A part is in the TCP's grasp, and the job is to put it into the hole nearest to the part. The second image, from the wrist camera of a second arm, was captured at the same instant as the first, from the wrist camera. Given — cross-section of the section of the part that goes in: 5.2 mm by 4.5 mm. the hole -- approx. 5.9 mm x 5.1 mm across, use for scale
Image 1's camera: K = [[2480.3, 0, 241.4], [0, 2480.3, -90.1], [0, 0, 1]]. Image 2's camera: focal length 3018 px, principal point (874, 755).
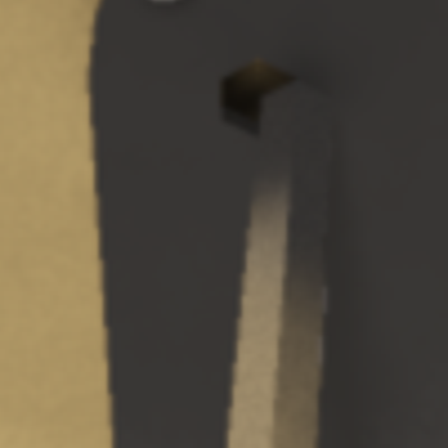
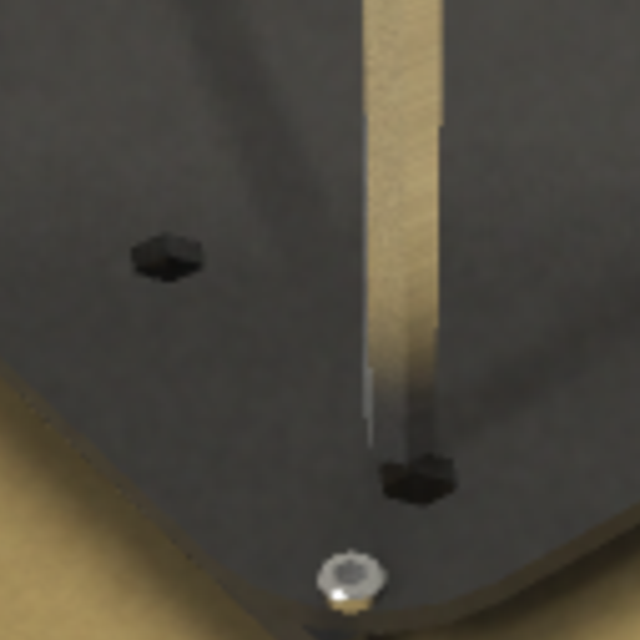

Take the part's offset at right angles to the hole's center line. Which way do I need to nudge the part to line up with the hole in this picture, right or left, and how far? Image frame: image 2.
Right, 1.1 mm

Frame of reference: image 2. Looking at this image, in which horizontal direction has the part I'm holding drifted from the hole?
To the left.

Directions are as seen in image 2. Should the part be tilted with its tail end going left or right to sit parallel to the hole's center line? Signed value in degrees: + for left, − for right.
2

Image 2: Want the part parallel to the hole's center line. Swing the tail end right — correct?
no

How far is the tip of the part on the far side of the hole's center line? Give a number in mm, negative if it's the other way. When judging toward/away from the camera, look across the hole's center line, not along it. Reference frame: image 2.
2.3

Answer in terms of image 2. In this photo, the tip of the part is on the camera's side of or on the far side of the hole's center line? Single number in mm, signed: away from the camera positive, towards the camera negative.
2.3
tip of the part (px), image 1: (297, 113)
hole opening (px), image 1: (259, 99)
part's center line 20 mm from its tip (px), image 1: (285, 277)
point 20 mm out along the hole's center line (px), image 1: (252, 255)
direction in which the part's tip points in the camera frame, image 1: [0.05, -0.40, 0.92]
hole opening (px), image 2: (418, 478)
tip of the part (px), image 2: (401, 442)
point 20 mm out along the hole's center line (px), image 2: (410, 249)
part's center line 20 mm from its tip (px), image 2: (401, 214)
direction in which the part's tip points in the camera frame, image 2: [-0.12, 0.65, 0.75]
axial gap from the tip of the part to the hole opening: 1.3 mm
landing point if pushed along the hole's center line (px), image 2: (401, 456)
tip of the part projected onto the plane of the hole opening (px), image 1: (297, 104)

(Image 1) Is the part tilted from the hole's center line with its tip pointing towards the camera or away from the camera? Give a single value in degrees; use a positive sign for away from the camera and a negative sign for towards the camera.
-1

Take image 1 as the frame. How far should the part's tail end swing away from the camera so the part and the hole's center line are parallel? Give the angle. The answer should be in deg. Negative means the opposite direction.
-1
